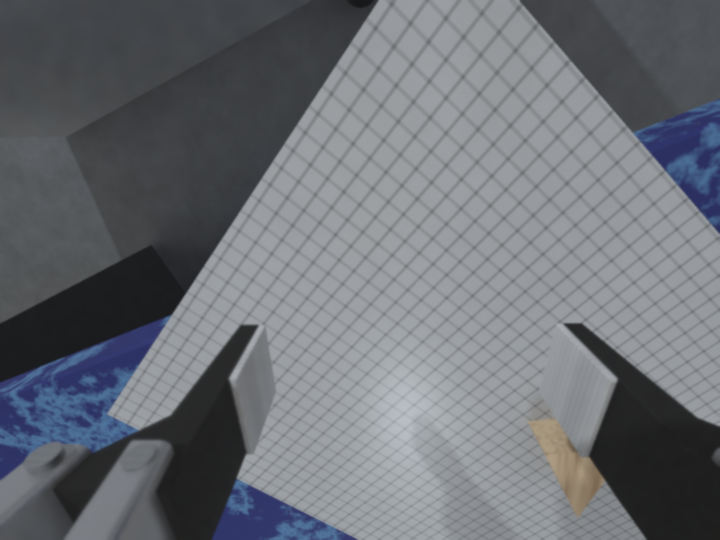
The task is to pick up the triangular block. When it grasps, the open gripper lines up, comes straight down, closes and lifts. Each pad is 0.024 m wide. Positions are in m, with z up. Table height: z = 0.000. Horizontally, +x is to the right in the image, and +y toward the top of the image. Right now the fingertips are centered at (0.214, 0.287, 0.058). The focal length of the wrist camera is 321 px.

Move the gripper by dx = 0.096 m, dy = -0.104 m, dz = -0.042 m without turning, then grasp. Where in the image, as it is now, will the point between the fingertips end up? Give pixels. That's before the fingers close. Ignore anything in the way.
(569, 468)

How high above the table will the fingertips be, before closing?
0.016 m

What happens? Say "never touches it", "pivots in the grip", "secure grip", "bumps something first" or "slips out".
secure grip

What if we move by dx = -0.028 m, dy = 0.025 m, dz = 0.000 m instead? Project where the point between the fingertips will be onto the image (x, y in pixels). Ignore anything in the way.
(304, 278)

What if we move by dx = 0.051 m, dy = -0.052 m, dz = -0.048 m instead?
(496, 382)

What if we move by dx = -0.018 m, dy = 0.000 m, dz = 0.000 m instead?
(342, 358)

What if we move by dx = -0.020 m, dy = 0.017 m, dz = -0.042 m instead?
(345, 252)
